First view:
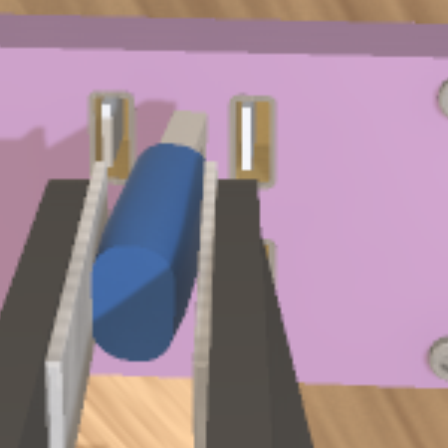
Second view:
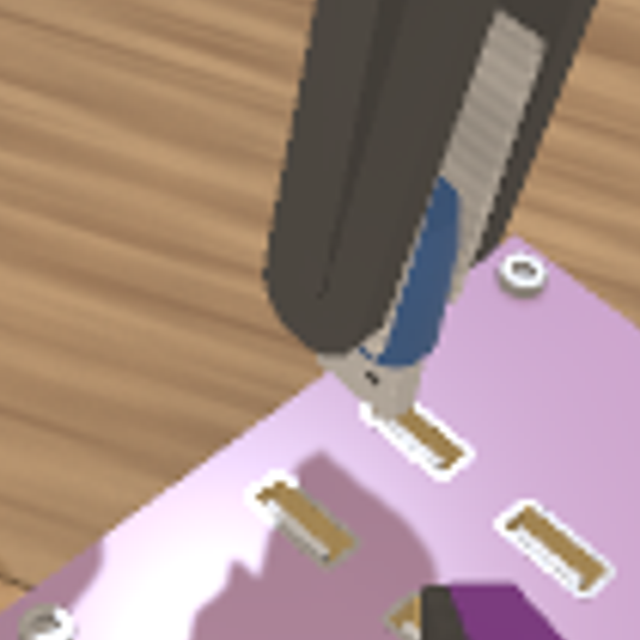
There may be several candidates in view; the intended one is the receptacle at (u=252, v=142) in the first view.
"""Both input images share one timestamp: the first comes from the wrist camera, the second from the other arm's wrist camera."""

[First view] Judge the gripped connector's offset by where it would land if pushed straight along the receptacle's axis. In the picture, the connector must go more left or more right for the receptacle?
More right
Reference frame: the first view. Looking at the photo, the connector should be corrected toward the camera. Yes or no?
No
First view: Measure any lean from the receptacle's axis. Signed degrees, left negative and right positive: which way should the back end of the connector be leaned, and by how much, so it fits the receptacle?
+4°
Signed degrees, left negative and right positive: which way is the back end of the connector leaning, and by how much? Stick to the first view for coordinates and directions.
-4°
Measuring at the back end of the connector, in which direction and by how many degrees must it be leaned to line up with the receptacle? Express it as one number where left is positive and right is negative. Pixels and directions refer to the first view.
-4°
